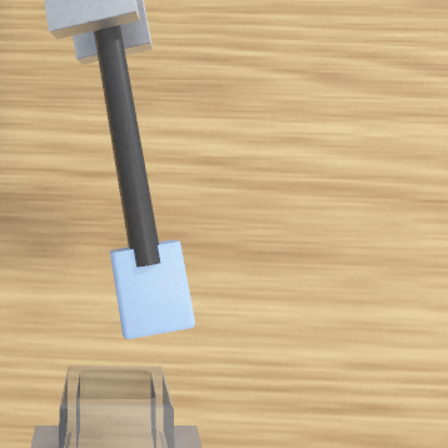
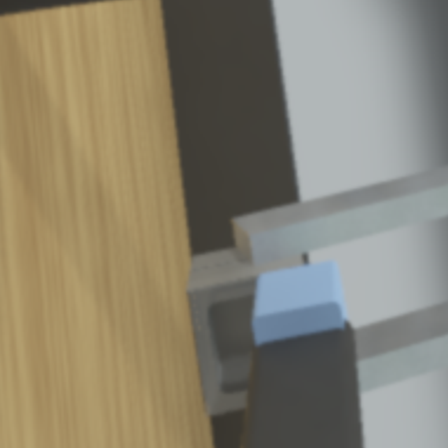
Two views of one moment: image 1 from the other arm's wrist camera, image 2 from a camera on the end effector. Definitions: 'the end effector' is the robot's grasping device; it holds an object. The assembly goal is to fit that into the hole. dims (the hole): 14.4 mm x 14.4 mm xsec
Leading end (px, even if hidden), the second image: x=304, y=305

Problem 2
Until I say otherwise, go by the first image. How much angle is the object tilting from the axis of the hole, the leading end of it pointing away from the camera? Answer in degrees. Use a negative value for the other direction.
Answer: -5.2

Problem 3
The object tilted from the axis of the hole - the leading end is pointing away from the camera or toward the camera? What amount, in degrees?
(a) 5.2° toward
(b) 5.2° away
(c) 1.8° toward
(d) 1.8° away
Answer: a
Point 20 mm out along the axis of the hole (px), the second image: x=257, y=386
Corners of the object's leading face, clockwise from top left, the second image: x=258, y=274, x=335, y=259, x=349, y=335, x=273, y=350

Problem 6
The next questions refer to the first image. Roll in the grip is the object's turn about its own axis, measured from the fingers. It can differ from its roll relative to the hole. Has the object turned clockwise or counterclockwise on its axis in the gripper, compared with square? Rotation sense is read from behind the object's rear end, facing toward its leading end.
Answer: Counterclockwise
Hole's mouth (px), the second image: x=255, y=340
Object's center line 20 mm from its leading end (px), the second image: x=303, y=375

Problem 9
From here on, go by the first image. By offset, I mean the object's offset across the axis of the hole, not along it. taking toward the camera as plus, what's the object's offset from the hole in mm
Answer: +8 mm

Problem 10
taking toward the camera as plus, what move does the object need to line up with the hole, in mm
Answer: -8 mm
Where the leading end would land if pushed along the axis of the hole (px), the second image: x=299, y=283
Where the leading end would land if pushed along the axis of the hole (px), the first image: x=158, y=403
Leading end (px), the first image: x=156, y=327

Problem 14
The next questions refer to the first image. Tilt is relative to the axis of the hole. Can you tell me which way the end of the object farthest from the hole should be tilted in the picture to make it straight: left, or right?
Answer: Right

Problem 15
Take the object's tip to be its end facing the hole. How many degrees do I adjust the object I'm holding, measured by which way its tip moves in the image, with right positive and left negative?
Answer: -9.3°
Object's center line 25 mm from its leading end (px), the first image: x=133, y=187

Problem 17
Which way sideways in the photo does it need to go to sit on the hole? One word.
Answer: left

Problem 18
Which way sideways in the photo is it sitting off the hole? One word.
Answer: right
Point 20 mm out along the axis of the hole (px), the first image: x=115, y=273
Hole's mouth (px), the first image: x=115, y=383

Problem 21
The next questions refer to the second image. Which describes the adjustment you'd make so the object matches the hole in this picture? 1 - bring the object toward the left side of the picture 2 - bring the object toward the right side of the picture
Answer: 1

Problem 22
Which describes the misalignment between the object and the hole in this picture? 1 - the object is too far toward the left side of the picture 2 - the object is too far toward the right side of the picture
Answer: 2
